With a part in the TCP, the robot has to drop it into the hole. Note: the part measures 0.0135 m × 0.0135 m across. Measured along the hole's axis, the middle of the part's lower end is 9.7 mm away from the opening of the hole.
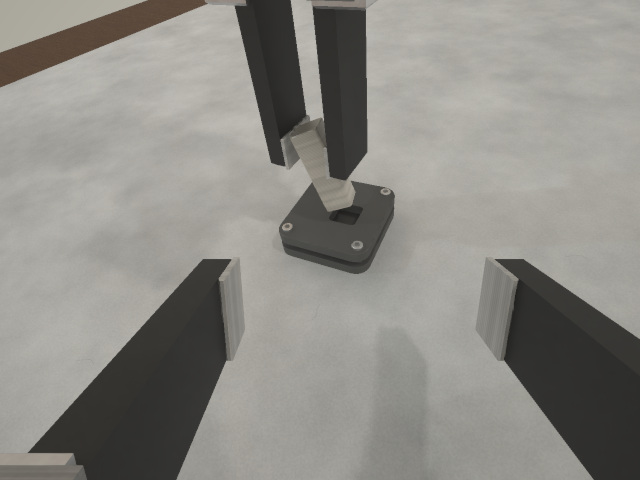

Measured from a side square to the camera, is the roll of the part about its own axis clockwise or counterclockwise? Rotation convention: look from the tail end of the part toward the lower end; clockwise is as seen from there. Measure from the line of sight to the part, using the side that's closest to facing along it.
Clockwise
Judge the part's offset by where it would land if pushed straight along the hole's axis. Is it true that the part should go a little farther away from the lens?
Yes
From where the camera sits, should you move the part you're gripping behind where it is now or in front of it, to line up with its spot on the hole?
Behind
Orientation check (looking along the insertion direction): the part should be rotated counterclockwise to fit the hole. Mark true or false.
False
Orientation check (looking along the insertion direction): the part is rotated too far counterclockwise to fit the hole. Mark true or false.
True
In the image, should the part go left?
No
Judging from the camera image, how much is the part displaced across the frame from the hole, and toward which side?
1.7 mm toward the left
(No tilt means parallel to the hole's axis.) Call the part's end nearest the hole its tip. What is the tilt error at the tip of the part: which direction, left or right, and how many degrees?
Right, 18°
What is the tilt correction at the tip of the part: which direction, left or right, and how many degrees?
Left, 18°
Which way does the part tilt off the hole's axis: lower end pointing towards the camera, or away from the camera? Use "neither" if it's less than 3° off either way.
Towards
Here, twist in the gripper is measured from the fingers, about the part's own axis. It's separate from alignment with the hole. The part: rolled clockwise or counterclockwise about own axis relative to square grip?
Counterclockwise
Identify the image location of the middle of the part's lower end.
[341, 201]
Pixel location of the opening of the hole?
[346, 213]
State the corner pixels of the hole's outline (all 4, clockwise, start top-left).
[338, 202], [364, 207], [353, 225], [327, 219]
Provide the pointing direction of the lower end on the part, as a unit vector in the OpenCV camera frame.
[0.41, 0.74, 0.53]
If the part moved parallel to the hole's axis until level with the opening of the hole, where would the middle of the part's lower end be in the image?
[342, 216]
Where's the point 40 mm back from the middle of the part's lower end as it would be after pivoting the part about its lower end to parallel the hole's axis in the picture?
[335, 128]
